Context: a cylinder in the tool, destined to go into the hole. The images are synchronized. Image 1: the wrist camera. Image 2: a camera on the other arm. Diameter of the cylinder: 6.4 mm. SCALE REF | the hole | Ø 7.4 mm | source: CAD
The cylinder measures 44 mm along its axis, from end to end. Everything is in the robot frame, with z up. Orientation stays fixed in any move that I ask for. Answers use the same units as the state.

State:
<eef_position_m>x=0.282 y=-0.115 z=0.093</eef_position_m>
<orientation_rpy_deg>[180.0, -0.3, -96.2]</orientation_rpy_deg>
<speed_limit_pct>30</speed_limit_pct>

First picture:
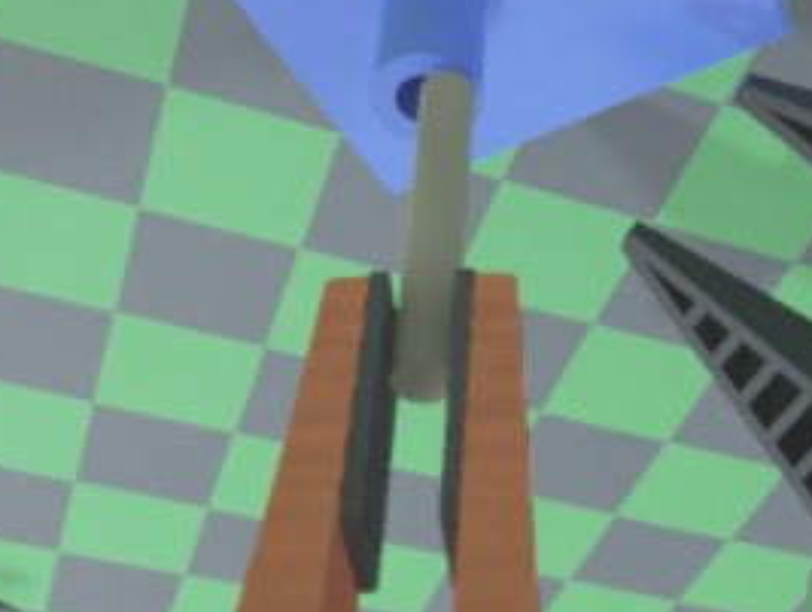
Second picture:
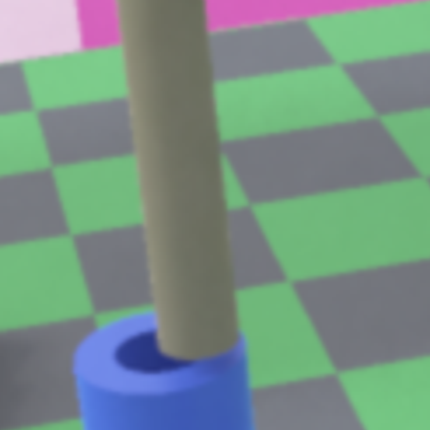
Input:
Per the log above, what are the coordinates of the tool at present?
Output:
x=0.282 y=-0.115 z=0.093
